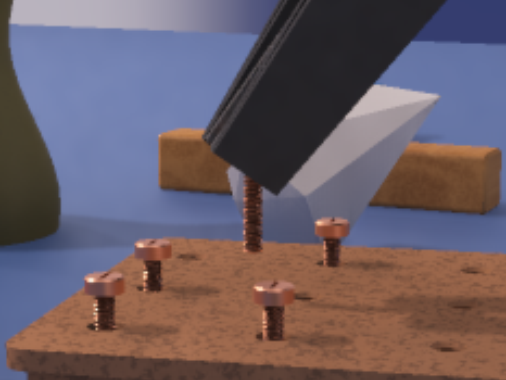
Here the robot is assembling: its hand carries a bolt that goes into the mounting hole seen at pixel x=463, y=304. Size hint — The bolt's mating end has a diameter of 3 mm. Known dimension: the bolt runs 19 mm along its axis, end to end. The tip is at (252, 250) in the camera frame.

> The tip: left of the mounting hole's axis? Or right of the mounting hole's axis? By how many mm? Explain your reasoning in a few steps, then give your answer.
Tip at (252, 250), mounting hole at (463, 304)
Gap along the axis ≈ 7.9 mm
Pushed straight in, it lands at (252, 301)
Its miss has a component of 211.0 px left
Scale that way ≈ 6.62 px/mm
Offset = 211.0 / 6.62 = 31.9 mm
Answer: left, 31.9 mm
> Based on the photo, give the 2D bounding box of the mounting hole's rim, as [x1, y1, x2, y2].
[450, 301, 476, 307]
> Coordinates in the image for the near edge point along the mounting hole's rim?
(464, 307)
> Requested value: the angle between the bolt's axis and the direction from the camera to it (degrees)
78°
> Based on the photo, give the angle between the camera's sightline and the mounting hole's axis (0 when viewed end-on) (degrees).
76°
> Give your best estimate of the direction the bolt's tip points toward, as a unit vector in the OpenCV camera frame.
[-0.01, 0.98, 0.20]
